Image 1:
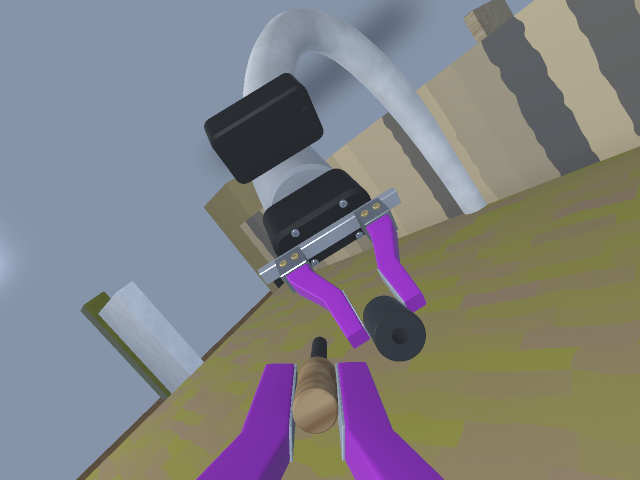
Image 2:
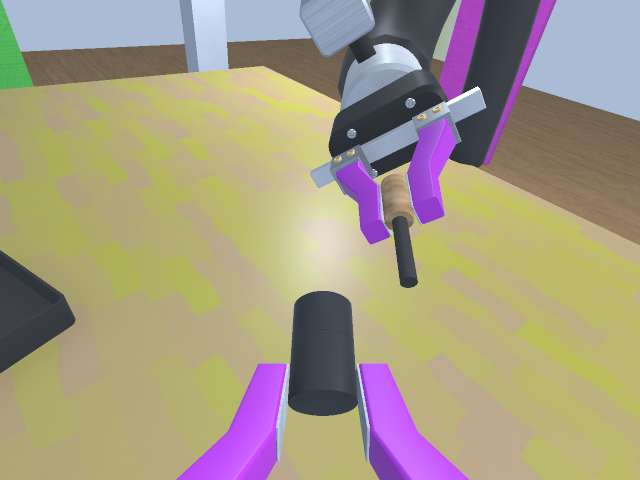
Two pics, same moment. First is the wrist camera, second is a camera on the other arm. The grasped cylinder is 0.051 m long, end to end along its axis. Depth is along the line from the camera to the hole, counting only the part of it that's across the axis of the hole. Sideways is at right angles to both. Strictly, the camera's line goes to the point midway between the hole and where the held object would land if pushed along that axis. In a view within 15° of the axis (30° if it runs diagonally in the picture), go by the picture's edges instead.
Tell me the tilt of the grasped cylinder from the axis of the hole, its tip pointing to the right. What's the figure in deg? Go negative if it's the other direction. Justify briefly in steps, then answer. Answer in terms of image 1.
Tip at [319, 344]
50 mm back along its center line: [315, 409]
If it were straight, that would be at [322, 405]
The difference has a component of 8.3 px to the left
At about 4.15 px/mm, that's 8.3 / 4.15 = 2.0 mm
Its rear end leans asin(2.0 / 50) = 2° that way, so its tip points to the right
Answer: +2
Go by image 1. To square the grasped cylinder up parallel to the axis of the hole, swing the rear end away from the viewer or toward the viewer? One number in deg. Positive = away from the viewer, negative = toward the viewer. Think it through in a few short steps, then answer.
If it were straight, the grasped cylinder would be seen about 17° from end-on
It's seen about 18° from end-on
Its rear end leans 18 - 17 = 1° away from the viewer, so its tip points toward the viewer
Answer: -1
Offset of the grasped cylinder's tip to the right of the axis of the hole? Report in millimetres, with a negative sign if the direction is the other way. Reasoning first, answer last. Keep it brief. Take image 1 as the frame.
Tip at [319, 344], hole at [400, 335]
Gap along the axis ≈ 0.2 mm
Pushed straight in, it lands at [319, 343]
Its miss has a component of 77.0 px to the left
Scale that way ≈ 2.64 px/mm
Offset = 77.0 / 2.64 = 29.2 mm
Answer: -29.2
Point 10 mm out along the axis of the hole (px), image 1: [406, 343]
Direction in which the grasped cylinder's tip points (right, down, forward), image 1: [0.01, -0.04, 1.00]
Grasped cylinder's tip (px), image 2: [408, 282]
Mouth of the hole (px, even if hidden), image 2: [322, 307]
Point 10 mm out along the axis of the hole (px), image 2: [322, 284]
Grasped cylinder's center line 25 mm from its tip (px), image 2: [400, 228]
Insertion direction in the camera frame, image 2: [0.00, 0.72, -0.69]
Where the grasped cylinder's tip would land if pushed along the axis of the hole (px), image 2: [409, 283]
